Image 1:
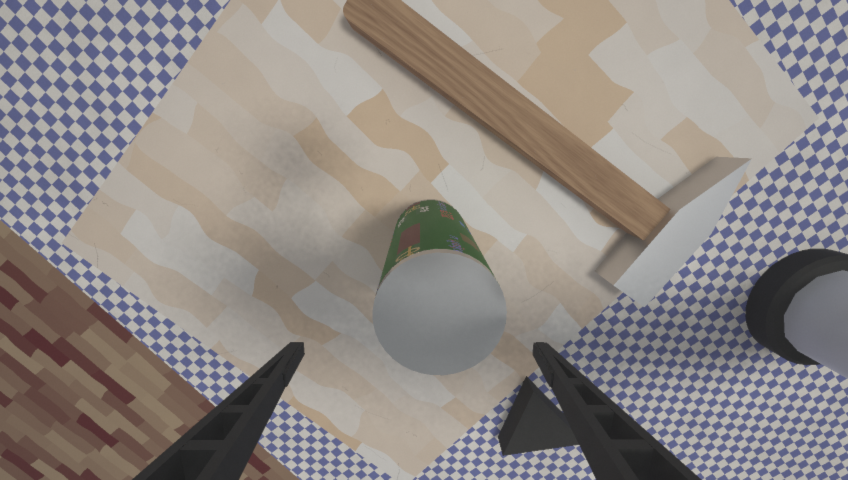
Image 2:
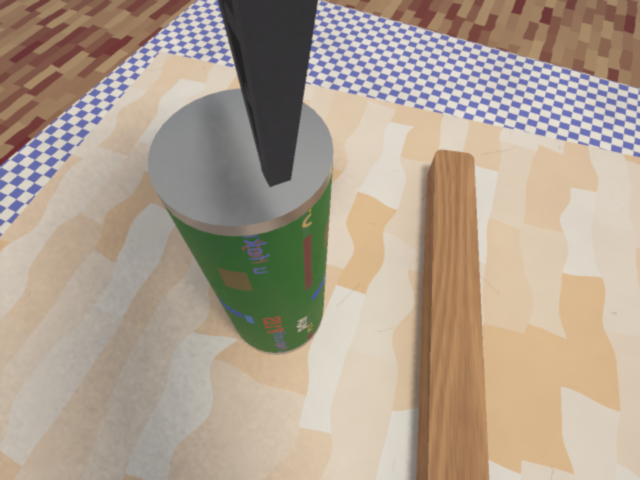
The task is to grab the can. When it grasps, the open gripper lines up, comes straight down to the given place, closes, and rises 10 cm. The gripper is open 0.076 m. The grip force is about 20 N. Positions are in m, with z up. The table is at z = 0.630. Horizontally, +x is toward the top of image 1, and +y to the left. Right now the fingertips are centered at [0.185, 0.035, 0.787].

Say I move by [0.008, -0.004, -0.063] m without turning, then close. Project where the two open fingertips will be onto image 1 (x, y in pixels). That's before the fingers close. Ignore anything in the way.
[350, 264] and [504, 265]

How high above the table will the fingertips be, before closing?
0.094 m

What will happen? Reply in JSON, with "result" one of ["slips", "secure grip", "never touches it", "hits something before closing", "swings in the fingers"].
{"result": "secure grip"}

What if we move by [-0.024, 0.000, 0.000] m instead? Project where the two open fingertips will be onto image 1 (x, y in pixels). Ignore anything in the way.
[310, 409] and [527, 409]

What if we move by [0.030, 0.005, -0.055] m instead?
[323, 223] and [490, 224]

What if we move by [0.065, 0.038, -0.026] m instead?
[202, 144] and [418, 146]

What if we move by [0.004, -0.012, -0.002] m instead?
[341, 334] and [568, 334]

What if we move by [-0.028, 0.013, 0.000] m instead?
[274, 420] and [490, 419]

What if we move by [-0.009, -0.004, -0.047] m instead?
[345, 311] and [509, 311]

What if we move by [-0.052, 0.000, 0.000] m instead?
[316, 473] and [522, 472]

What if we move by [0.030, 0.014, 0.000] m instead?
[252, 262] and [496, 263]
